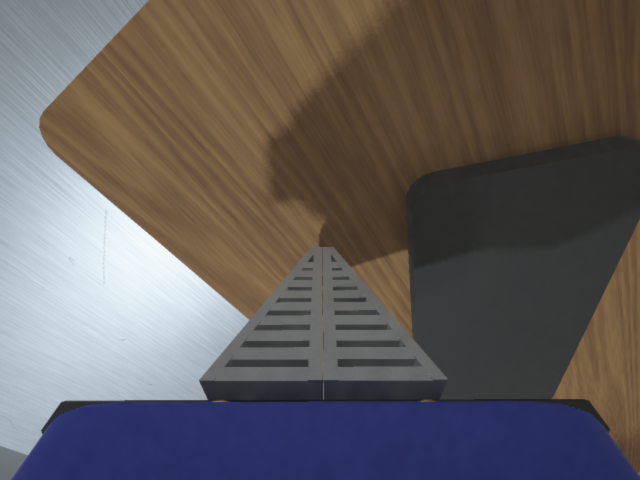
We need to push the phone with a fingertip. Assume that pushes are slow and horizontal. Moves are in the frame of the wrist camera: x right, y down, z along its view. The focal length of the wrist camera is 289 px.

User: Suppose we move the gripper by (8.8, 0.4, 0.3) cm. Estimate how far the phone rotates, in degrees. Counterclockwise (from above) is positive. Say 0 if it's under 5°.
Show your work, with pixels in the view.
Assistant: The push goes from (322, 265) to (563, 276).
In the view, it goes mostly right.
The center of mass is at (496, 320).
The push's line passes above the center of mass.
Pushing right, above the center of mass, turns it clockwise.
Answer: -36
